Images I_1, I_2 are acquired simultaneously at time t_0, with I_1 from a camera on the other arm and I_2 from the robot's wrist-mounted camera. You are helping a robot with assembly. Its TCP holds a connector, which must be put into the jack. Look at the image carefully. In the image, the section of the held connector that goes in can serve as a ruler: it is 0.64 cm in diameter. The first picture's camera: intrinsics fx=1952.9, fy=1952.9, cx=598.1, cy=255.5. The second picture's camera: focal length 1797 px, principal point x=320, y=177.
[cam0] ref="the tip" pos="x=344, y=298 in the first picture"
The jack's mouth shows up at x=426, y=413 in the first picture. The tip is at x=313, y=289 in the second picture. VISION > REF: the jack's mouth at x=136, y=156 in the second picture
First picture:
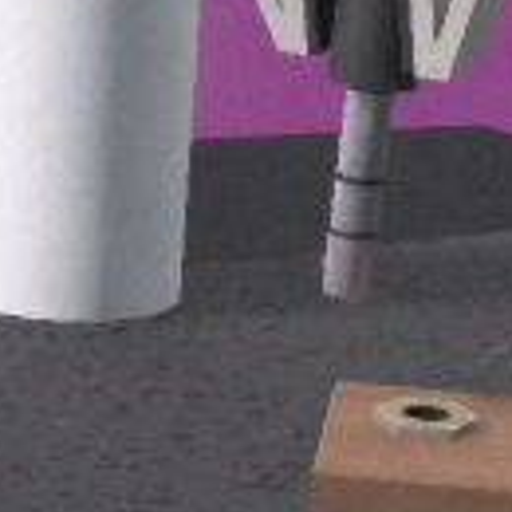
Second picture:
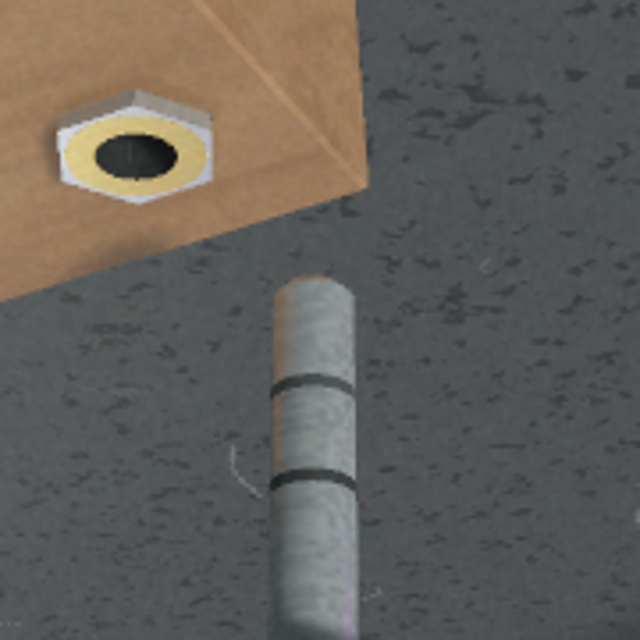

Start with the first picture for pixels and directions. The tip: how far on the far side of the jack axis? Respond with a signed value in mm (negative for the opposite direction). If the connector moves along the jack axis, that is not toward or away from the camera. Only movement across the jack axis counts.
6.1

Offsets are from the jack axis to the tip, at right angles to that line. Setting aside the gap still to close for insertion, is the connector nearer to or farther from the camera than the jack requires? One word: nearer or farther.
farther

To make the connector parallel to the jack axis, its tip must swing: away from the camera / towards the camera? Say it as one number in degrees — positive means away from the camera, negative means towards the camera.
-1.1

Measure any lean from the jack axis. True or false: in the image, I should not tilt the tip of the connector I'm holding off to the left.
True

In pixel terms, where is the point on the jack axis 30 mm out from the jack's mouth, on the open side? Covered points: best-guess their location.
x=448, y=197

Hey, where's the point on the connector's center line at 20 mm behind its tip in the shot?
x=363, y=155

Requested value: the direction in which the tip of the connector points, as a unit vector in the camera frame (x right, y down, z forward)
[-0.16, 0.96, 0.23]

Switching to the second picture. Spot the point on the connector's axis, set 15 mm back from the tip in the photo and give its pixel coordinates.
x=312, y=466

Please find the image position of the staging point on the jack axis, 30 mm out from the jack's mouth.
x=131, y=496

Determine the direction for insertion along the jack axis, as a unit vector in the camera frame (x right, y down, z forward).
[-0.05, -0.83, 0.55]

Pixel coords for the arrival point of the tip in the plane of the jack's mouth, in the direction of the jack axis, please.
x=305, y=147

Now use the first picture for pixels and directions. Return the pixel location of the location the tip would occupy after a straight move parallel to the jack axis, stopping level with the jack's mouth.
x=336, y=392

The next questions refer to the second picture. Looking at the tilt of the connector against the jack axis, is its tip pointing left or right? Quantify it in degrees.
2.6° right

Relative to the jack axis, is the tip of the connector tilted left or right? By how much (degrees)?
2.6° right
